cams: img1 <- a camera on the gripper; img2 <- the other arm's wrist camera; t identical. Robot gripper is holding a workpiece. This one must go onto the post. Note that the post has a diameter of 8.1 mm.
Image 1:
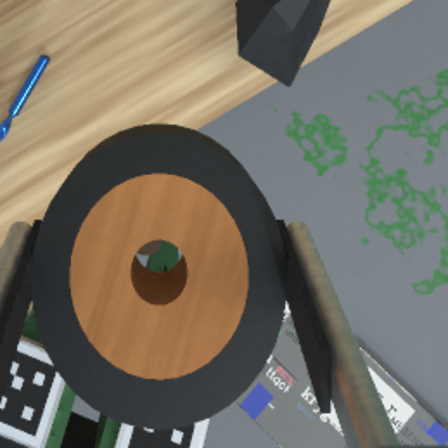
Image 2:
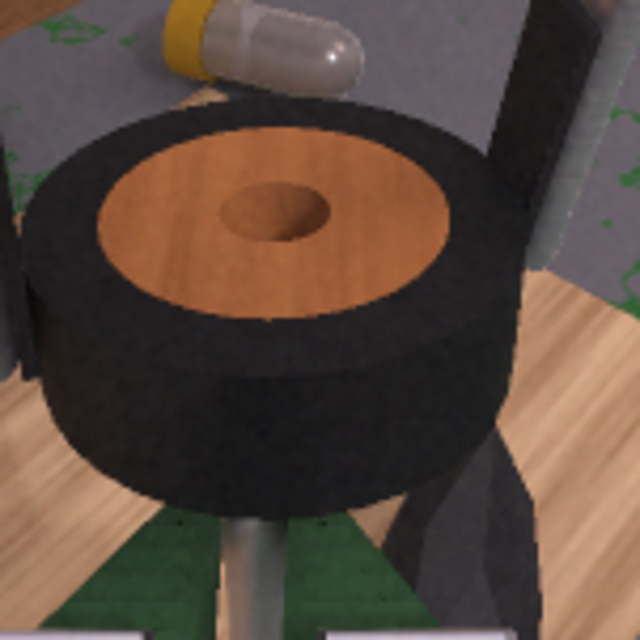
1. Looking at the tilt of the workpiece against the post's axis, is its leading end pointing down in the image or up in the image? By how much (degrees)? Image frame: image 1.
0 degrees
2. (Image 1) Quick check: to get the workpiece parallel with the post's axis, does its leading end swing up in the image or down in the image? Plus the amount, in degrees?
0 degrees
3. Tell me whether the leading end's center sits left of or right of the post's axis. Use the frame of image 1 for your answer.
Right
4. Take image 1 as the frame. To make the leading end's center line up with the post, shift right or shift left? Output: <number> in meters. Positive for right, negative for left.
-0.003
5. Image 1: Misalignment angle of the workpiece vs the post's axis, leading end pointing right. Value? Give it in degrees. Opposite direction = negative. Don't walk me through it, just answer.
0
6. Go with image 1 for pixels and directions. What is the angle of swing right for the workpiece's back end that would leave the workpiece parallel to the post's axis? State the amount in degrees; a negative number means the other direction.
0
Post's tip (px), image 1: [145, 234]
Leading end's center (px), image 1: [159, 243]
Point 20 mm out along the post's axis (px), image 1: [143, 266]
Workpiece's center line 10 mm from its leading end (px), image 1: [159, 259]
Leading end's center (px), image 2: [278, 348]
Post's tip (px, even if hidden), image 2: [251, 394]
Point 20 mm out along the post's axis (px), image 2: [244, 235]
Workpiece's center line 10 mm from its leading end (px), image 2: [276, 268]
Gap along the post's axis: 0.006 m
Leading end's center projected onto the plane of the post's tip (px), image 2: [279, 389]
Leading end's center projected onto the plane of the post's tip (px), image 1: [159, 235]
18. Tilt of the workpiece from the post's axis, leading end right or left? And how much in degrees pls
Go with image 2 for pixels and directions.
0 degrees
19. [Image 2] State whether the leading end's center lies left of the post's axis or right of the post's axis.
Right
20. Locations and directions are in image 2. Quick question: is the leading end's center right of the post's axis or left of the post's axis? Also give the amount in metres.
0.003 m right
